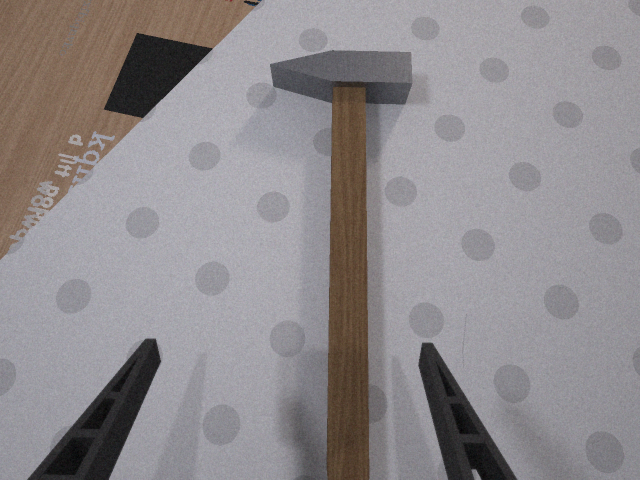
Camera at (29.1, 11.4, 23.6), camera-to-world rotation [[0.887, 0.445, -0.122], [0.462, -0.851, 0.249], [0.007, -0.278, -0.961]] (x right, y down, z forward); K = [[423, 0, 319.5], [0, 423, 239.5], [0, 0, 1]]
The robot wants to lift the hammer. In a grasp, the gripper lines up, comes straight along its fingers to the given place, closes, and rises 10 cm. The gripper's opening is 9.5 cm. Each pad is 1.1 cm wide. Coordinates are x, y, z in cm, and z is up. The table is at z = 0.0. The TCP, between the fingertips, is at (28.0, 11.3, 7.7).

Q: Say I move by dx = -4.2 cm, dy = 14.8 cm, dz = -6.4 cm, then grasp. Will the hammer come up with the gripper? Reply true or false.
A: true

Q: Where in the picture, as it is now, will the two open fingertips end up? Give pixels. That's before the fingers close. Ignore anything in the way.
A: (273, 97) and (429, 99)

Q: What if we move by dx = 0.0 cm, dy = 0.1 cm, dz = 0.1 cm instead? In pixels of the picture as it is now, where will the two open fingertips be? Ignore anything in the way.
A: (159, 347) and (421, 351)

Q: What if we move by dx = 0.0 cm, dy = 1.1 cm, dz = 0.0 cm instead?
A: (175, 322) and (432, 326)
